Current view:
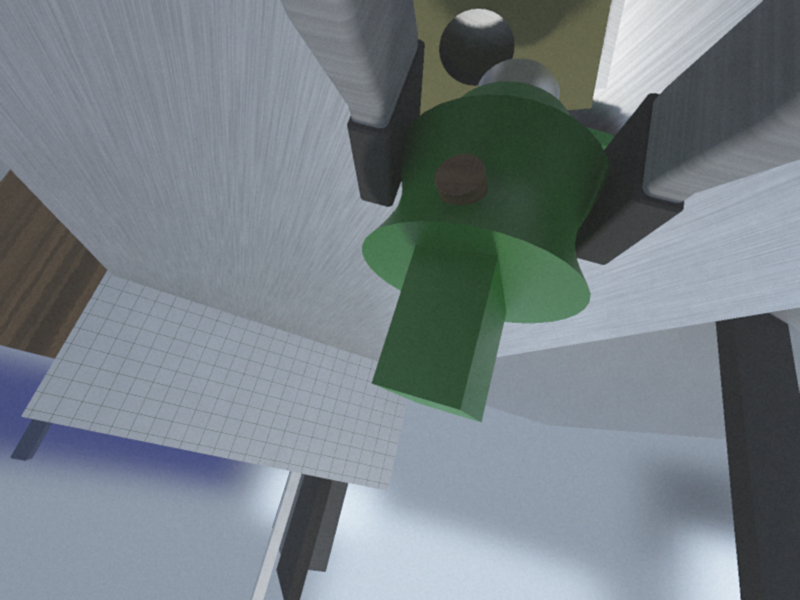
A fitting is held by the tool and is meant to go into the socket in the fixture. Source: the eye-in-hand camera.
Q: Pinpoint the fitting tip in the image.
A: (517, 94)

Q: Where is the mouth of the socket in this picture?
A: (475, 51)

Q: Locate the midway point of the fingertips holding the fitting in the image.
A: (490, 189)

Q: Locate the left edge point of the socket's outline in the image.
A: (439, 47)

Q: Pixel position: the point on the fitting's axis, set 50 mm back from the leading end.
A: (472, 262)

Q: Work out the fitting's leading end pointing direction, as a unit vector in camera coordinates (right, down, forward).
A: [0.29, -0.92, 0.28]

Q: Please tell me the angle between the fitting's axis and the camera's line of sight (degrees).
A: 42°

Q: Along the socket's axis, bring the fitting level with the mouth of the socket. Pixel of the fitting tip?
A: (524, 51)

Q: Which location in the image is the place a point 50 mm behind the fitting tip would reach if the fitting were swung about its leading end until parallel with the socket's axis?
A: (490, 258)

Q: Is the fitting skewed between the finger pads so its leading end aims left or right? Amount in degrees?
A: 0°

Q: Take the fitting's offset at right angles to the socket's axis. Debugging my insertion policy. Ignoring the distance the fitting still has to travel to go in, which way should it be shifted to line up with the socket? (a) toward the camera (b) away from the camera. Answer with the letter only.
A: b

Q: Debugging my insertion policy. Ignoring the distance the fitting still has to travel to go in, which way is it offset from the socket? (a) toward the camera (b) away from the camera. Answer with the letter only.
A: a

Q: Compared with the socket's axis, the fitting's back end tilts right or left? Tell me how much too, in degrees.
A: Left, 4°

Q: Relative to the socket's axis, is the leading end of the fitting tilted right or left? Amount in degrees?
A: Right, 4°

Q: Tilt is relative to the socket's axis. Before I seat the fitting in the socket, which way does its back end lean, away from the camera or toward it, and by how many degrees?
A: Away from the camera, by 4 degrees.

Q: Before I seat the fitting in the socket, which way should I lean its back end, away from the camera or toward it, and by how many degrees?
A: Toward the camera, by 4 degrees.
